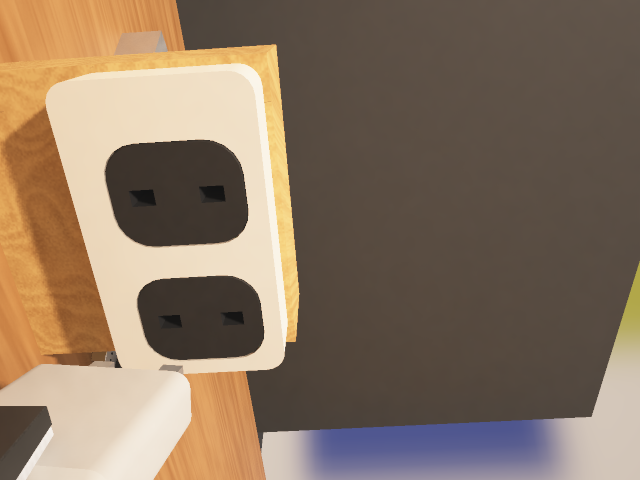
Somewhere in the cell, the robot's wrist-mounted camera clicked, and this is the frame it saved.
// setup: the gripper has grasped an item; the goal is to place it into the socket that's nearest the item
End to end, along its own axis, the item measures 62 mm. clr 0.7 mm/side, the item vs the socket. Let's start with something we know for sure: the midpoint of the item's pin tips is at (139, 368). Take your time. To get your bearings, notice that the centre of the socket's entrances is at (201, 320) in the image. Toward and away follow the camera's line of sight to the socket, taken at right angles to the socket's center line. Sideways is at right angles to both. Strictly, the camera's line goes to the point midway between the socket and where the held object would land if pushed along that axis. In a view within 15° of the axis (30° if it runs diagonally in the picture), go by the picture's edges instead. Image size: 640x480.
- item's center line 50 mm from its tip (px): (35, 469)
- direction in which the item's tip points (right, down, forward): [0.10, -0.19, 0.98]
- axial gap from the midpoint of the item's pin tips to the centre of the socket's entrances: 23.3 mm
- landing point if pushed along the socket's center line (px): (161, 325)
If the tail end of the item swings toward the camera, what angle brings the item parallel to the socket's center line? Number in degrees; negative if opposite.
-10.4
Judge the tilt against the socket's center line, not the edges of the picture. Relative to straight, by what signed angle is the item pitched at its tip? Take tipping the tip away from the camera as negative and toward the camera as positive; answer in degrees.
-10.4°
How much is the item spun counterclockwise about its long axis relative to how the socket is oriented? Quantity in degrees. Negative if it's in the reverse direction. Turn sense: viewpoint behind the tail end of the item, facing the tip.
-3.6
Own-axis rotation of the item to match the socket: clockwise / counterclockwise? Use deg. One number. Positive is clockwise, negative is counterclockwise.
-3.6
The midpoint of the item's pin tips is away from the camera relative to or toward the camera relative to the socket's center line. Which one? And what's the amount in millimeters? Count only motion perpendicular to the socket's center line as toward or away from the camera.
away, 8.2 mm
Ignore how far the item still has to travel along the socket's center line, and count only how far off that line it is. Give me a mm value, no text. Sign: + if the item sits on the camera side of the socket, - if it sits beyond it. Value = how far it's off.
-8.2
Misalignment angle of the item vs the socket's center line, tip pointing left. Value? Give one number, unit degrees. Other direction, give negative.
-11.2
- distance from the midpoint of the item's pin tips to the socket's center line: 14.5 mm
